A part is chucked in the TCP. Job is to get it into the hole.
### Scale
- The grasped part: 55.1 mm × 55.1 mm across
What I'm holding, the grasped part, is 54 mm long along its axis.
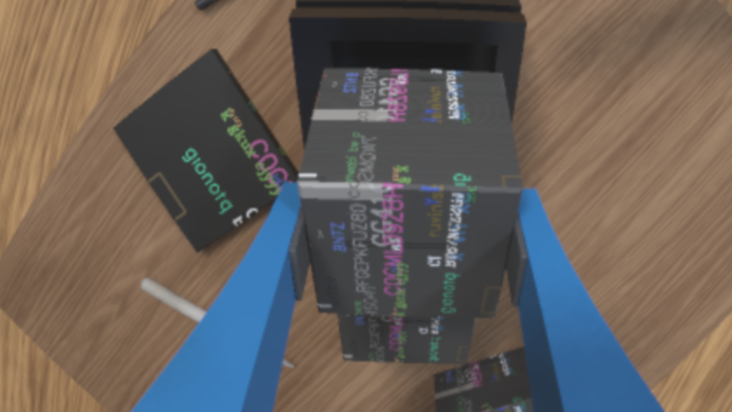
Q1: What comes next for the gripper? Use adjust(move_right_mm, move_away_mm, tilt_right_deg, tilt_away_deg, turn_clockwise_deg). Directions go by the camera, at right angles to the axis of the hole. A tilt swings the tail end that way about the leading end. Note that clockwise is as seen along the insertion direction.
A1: adjust(0.0, 0.1, 0, 0, 0)
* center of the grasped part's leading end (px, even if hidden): (411, 137)
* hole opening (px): (412, 110)
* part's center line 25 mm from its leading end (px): (410, 188)
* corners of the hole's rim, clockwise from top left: (329, 40), (498, 45), (482, 171), (338, 167)
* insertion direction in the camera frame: [0.03, -0.72, 0.70]
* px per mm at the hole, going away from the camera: 2.3
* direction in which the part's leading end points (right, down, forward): [0.03, -0.72, 0.70]
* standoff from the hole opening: 16.1 mm
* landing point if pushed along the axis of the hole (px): (412, 110)
